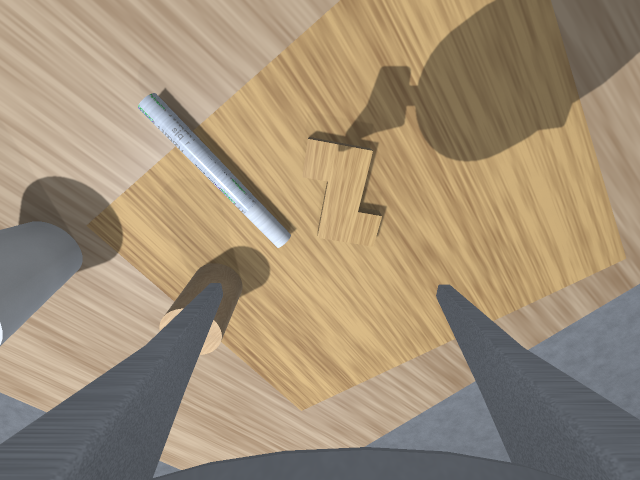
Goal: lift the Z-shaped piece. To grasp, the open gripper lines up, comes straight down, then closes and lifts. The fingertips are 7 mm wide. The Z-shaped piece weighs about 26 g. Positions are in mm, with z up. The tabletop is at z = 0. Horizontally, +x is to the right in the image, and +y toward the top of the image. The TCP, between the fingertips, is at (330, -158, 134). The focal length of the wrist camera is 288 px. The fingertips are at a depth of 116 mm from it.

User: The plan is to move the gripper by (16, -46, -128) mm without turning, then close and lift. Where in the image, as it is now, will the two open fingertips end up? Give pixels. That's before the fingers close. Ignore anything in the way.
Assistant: (292, 246) and (392, 246)

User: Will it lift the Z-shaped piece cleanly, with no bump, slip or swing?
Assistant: No
